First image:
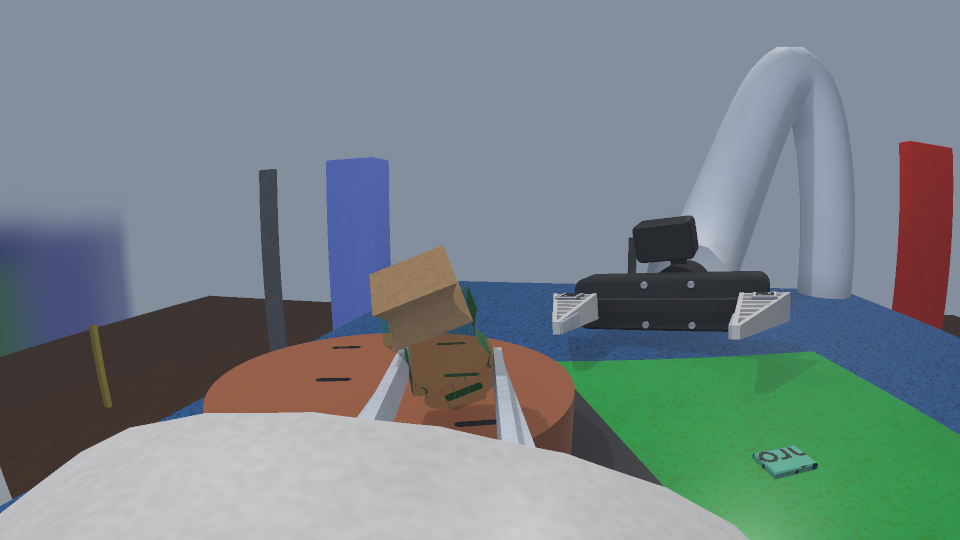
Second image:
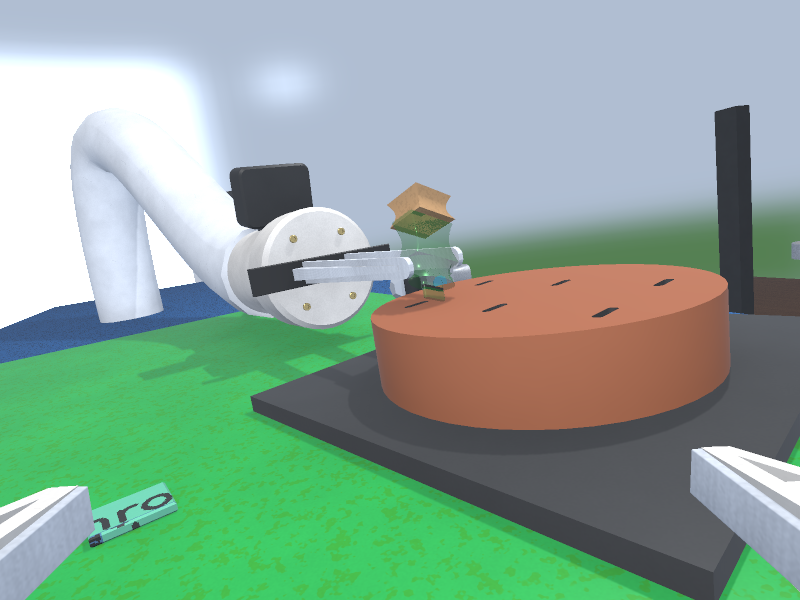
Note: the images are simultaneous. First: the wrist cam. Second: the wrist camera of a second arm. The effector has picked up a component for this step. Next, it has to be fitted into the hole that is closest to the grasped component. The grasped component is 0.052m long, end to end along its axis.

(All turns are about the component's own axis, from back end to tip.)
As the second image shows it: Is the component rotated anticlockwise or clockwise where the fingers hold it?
clockwise
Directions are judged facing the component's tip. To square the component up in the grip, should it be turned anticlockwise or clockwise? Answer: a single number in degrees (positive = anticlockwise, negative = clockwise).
13
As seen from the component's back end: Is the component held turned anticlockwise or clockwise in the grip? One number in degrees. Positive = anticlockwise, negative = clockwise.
13
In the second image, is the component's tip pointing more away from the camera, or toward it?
toward
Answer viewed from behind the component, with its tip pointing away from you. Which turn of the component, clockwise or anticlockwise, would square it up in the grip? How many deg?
13 deg clockwise
